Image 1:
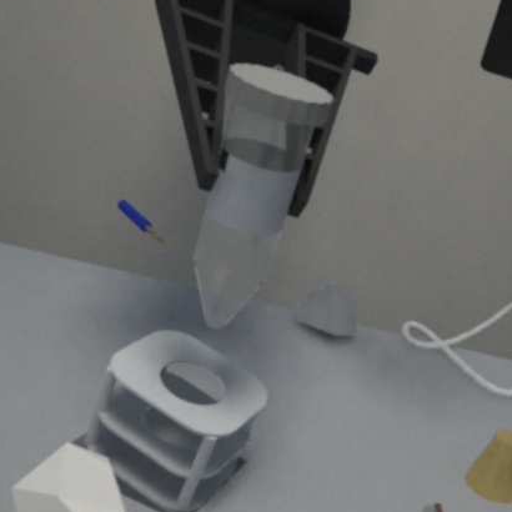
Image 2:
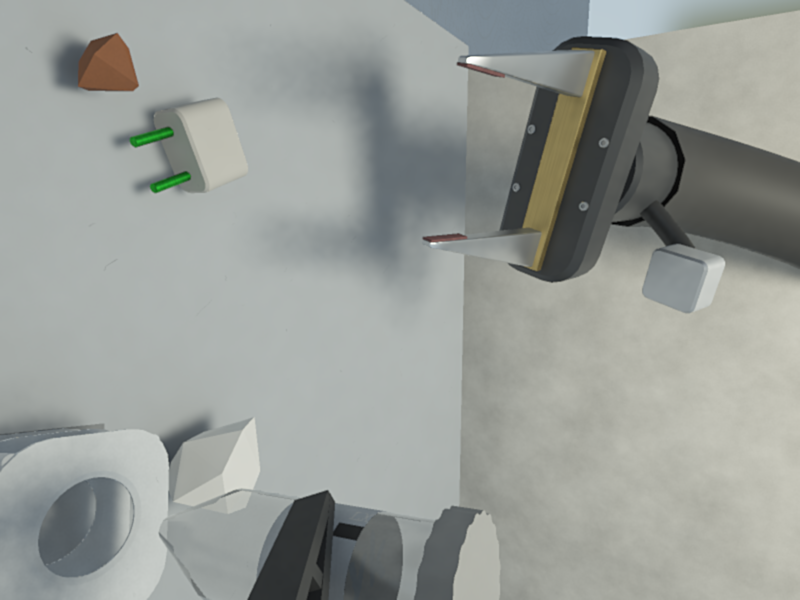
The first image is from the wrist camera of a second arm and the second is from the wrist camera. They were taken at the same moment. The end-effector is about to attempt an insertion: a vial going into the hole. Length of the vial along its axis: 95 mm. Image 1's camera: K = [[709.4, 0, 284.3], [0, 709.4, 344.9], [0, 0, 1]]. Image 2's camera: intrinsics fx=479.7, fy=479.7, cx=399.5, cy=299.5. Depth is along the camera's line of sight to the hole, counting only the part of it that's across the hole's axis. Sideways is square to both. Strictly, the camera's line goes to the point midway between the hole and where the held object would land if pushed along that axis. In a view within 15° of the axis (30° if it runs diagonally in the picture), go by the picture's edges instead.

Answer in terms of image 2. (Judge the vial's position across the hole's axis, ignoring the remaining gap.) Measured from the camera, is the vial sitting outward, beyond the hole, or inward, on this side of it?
Outward
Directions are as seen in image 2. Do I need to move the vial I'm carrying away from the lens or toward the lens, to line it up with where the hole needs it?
I need to move it toward the lens.
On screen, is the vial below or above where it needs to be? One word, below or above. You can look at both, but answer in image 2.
above
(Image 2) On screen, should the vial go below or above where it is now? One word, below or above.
below
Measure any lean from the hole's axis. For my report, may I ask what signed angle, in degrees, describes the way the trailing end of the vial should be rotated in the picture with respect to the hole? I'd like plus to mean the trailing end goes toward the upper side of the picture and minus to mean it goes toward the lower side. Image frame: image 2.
+2°
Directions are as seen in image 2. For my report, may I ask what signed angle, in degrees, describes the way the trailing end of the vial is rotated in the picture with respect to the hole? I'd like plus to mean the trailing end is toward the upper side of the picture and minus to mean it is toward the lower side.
-2°
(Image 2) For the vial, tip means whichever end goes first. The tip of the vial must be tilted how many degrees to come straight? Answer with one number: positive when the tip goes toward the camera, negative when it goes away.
-4°
